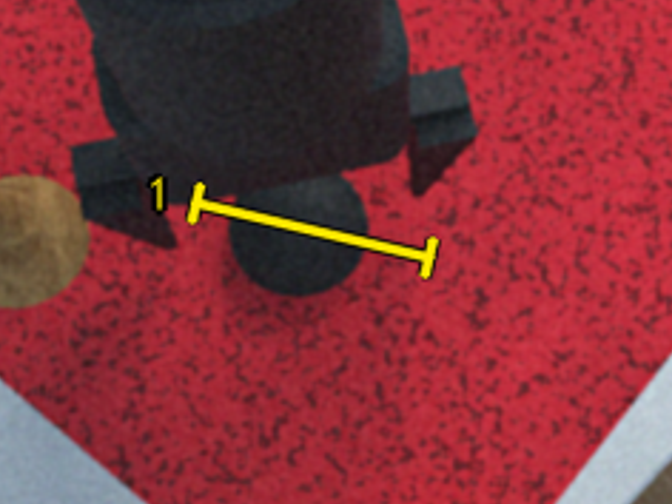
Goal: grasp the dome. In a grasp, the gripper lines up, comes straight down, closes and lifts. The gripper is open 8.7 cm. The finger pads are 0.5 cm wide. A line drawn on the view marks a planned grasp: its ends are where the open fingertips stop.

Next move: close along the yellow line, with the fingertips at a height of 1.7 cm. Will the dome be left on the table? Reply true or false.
true
